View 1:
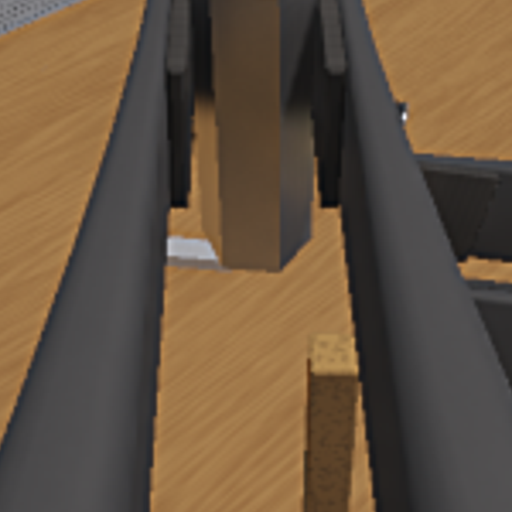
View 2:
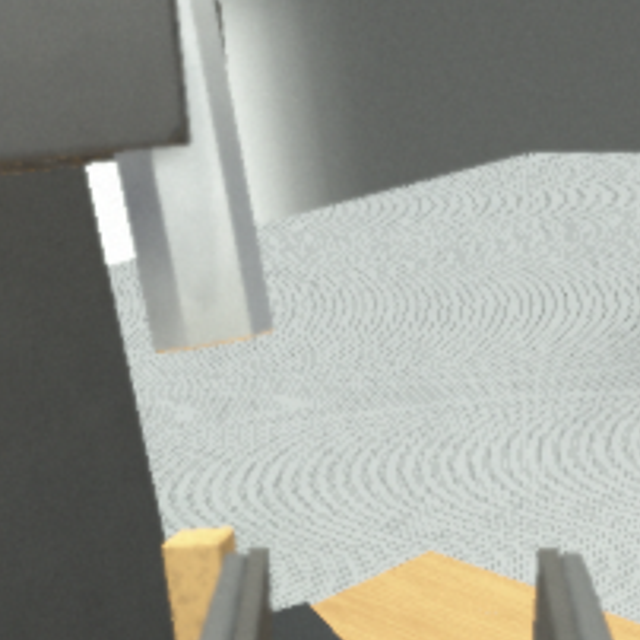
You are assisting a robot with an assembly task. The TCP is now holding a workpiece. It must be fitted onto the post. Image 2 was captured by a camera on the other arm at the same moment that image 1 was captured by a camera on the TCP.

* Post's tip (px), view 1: (334, 350)
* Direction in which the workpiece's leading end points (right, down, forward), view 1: [0.03, 0.80, 0.60]

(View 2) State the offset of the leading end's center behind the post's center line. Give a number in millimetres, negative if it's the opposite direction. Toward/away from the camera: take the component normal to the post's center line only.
+9
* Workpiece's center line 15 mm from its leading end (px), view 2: (188, 204)
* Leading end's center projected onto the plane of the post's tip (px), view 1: (256, 340)
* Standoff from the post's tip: 19 mm
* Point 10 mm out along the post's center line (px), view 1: (337, 297)
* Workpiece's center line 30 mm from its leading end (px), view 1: (252, 46)

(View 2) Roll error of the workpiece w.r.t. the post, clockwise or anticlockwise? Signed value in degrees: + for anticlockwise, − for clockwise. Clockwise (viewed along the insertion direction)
-6
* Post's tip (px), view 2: (198, 534)
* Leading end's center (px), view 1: (256, 234)
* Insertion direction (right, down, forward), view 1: [0.01, 0.84, 0.54]
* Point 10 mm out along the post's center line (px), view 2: (185, 443)
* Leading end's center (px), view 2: (215, 342)

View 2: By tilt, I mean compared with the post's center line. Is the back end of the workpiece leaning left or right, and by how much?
Left, 3°
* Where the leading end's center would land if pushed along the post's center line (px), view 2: (238, 512)

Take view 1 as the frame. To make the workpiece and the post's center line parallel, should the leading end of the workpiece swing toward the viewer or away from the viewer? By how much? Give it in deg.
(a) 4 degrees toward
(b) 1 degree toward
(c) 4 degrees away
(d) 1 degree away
a

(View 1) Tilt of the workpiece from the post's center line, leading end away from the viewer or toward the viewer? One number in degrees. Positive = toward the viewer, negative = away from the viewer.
-4
